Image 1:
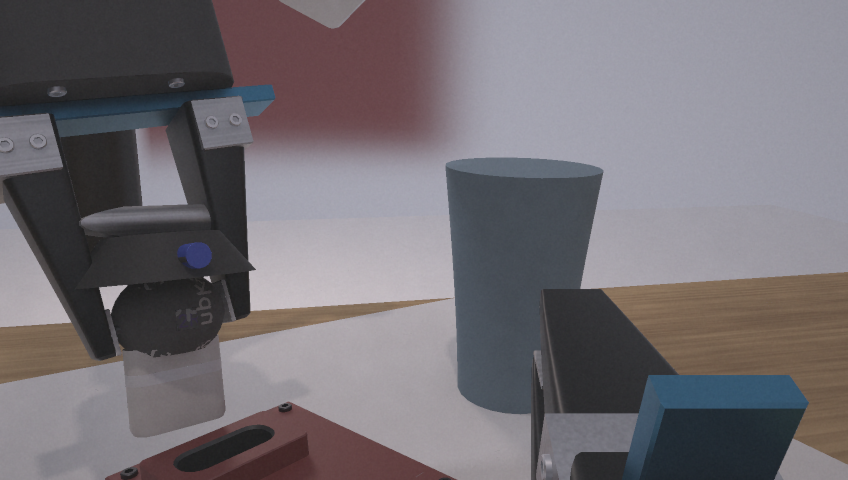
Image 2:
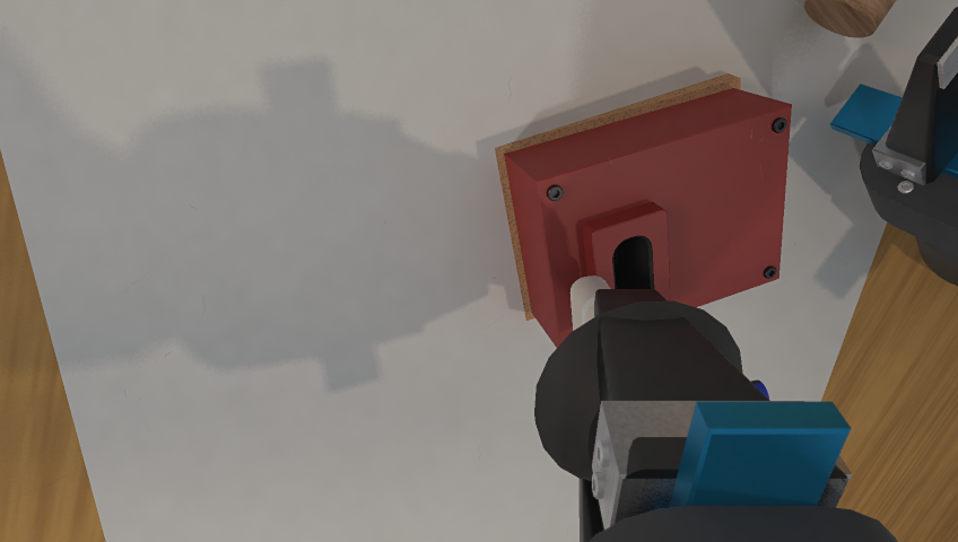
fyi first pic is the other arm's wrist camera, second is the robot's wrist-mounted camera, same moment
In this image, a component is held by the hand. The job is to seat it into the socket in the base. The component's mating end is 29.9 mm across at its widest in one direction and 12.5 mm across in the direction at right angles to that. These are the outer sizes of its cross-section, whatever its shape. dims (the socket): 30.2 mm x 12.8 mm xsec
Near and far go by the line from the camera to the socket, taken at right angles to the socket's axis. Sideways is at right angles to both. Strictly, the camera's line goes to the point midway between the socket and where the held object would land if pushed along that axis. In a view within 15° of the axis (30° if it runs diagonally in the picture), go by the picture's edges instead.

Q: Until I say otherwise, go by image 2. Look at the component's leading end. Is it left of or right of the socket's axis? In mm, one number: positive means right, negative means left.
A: -19.1
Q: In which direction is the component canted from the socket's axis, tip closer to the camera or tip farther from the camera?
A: Farther
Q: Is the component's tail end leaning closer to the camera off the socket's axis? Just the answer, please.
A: Yes
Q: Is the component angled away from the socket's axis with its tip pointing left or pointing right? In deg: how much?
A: Right, 5 deg
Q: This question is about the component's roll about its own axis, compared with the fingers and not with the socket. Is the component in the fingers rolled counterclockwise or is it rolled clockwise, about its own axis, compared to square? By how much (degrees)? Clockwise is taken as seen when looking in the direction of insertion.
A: Counterclockwise, 7 deg
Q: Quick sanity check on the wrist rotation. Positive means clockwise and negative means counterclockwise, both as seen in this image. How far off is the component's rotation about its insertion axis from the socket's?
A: 4°
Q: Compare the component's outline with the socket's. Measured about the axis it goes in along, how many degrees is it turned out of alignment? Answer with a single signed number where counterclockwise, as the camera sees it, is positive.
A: -4 degrees
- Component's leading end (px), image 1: [180, 424]
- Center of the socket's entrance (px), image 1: [226, 446]
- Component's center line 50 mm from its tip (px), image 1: [165, 272]
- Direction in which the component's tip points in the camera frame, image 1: [0.10, 1.00, 0.00]
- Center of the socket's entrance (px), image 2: [634, 278]
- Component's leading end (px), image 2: [589, 314]
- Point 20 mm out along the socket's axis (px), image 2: [666, 307]
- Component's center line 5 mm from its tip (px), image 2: [593, 321]
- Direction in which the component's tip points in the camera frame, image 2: [-0.11, -0.40, 0.91]
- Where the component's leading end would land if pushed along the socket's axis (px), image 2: [584, 309]
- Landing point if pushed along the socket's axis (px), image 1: [181, 435]
